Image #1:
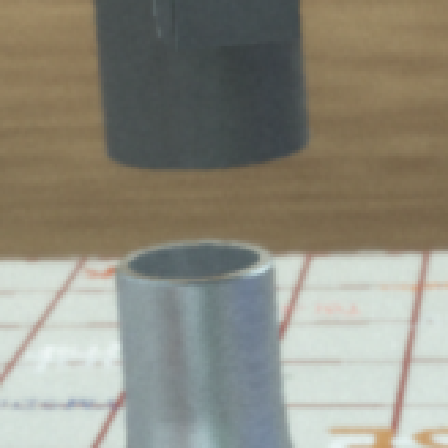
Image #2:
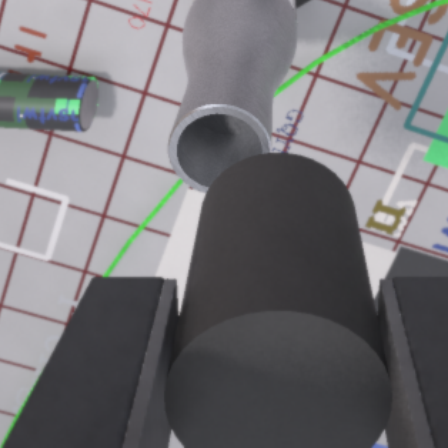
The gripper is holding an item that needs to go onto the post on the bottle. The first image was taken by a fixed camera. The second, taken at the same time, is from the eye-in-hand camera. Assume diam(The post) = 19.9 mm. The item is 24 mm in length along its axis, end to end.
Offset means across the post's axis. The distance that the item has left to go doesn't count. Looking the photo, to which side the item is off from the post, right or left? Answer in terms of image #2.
Right

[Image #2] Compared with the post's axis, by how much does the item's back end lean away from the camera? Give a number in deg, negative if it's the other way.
0.0

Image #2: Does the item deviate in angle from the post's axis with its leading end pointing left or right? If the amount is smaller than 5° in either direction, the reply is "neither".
neither

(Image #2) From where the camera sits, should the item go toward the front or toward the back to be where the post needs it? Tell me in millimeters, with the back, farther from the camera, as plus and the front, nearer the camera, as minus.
+1.6 mm

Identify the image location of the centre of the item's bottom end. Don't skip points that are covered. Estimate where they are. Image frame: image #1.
(207, 148)

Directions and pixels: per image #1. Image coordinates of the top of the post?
(193, 260)

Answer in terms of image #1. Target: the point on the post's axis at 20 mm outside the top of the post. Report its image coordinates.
(181, 102)

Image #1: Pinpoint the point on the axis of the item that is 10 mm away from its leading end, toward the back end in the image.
(201, 65)

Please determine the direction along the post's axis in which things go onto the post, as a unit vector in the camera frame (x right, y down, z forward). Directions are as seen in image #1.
[0.09, 0.99, 0.10]

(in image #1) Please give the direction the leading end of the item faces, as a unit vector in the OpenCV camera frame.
[0.09, 0.99, 0.10]

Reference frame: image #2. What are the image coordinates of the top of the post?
(219, 152)

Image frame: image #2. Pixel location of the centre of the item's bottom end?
(278, 219)

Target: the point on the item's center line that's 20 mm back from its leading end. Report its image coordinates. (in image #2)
(278, 358)

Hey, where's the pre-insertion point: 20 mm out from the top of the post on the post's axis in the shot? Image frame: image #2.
(203, 241)

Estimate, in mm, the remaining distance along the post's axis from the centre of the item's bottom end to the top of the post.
16.5 mm

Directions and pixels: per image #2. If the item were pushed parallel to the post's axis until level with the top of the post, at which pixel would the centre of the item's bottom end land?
(278, 149)

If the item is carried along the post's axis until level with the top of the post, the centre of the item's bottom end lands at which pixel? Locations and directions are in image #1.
(217, 283)

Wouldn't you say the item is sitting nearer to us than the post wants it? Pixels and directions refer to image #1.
Yes
